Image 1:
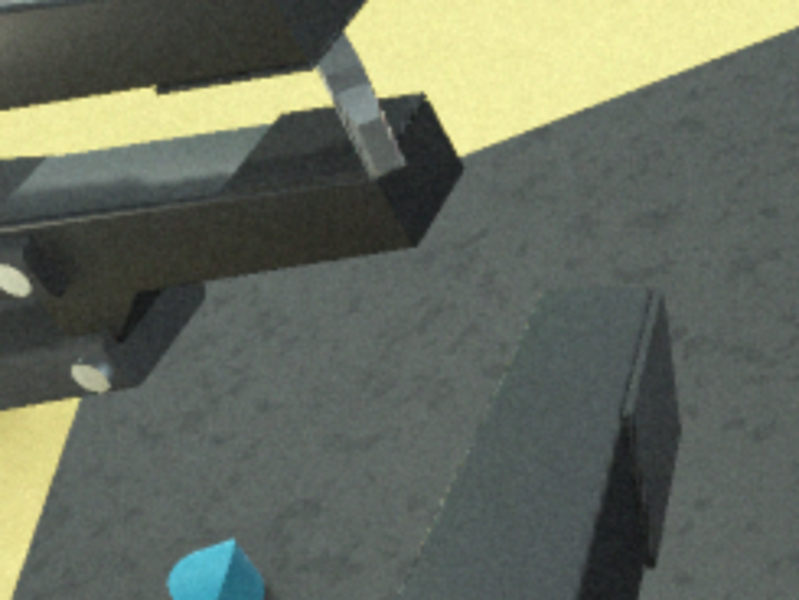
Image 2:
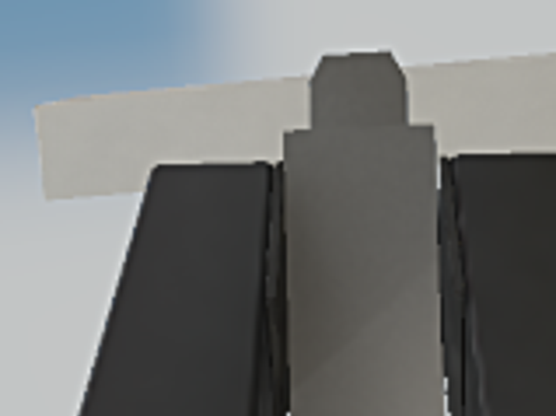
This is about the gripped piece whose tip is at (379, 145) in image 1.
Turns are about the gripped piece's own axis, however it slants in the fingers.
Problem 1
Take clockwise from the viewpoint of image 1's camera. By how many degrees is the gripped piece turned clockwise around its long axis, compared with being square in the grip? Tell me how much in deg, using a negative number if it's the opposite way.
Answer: +5
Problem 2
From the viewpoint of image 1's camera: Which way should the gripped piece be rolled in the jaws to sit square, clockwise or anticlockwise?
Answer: Anticlockwise
